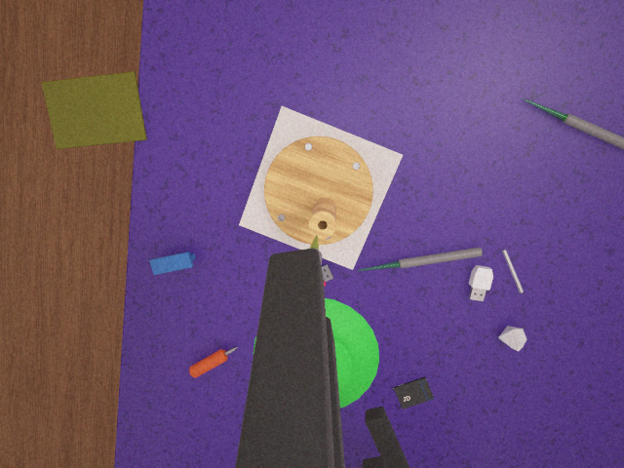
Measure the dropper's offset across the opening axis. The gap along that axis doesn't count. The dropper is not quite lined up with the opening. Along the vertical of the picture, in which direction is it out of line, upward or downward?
Upward

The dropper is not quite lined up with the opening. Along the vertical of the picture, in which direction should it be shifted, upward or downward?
Downward

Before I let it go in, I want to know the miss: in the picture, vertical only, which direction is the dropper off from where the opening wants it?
Up
